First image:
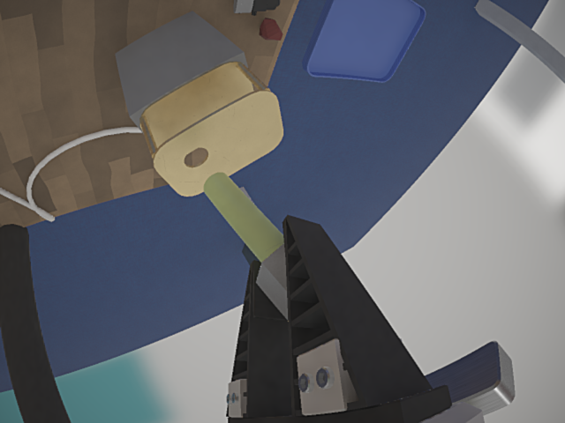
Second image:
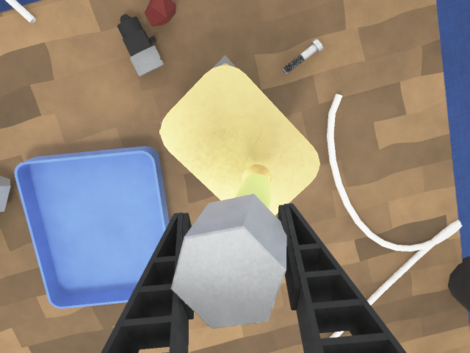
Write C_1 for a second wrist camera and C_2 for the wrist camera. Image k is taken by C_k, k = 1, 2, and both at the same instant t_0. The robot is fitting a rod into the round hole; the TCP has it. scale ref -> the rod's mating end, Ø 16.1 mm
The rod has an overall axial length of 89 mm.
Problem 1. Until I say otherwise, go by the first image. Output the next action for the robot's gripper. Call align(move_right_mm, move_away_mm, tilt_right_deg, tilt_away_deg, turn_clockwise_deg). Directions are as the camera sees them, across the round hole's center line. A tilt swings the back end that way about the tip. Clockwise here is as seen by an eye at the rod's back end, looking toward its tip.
align(-2.7, 1.0, -8, 7, 0)

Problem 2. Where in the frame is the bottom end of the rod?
(215, 184)

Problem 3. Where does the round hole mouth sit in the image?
(196, 157)

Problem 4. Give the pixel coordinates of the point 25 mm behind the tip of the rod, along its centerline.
(239, 211)

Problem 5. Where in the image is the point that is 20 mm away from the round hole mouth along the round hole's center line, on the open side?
(208, 180)

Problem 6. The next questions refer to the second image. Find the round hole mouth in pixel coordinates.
(256, 178)

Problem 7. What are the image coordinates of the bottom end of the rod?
(256, 189)

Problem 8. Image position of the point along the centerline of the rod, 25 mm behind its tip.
(251, 204)

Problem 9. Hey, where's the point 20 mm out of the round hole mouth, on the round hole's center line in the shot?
(260, 188)

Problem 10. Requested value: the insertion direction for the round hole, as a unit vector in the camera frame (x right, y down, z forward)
[-0.03, -0.26, 0.96]

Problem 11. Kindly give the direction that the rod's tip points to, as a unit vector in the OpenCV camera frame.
[0.15, -0.23, 0.96]

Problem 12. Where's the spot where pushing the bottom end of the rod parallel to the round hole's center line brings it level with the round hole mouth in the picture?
(252, 175)

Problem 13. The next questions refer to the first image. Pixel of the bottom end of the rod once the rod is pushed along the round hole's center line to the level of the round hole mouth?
(199, 154)

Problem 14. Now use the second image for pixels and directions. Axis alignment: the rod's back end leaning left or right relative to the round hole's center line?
Left

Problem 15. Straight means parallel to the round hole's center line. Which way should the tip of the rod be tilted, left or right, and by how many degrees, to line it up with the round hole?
Left, 9 degrees
